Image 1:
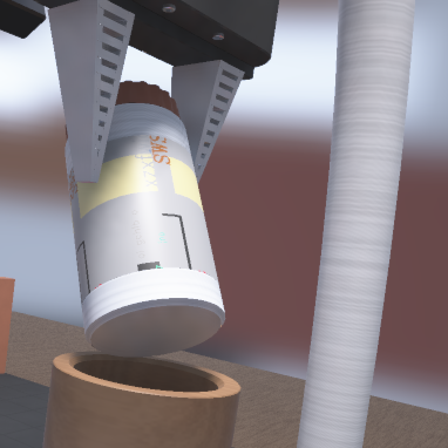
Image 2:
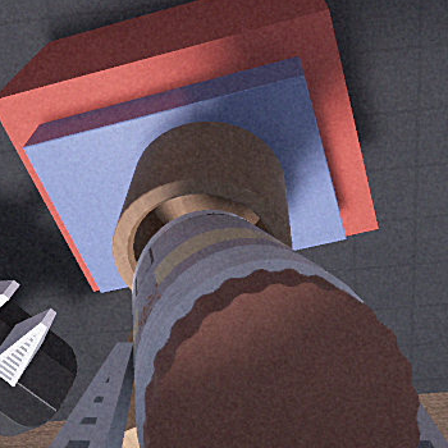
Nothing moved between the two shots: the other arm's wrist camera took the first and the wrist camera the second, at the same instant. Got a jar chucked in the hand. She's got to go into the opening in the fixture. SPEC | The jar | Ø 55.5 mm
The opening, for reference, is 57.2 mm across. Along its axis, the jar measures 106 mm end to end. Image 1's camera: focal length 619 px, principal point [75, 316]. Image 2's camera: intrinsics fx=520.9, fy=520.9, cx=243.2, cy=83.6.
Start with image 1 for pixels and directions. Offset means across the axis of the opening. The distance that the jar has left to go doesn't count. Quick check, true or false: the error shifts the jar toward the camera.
False
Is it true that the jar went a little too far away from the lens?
Yes
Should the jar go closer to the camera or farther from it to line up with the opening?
Closer
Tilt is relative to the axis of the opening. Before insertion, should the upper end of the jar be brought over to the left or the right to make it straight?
right
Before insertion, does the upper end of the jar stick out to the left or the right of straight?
left
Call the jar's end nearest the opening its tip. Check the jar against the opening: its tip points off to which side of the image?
Right
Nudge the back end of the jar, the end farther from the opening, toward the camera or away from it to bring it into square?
Toward the camera
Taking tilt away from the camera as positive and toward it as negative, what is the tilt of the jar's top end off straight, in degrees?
+30°
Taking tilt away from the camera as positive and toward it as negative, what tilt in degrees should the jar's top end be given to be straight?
-30°
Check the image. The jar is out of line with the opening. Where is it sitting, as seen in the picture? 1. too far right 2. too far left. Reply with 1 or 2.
1
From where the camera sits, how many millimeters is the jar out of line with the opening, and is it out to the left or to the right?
2 mm, to the right
